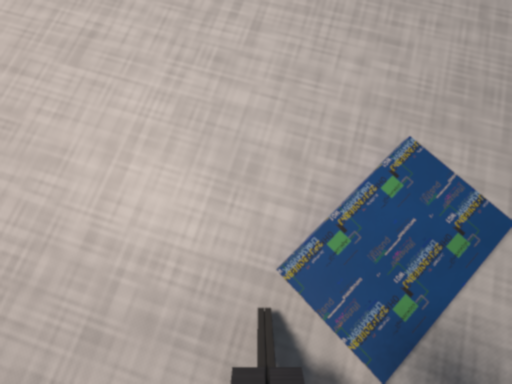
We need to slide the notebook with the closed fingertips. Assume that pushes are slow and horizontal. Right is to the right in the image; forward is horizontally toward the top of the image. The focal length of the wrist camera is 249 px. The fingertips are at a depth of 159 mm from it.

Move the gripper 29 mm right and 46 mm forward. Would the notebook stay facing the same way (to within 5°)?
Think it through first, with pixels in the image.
The push goes from [264, 323] to [306, 249].
In the image, it goes mostly up.
The center of mass is at [393, 246].
The push's line passes left of the center of mass.
Pushing up, left of the center of mass, turns it clockwise.
Answer: No
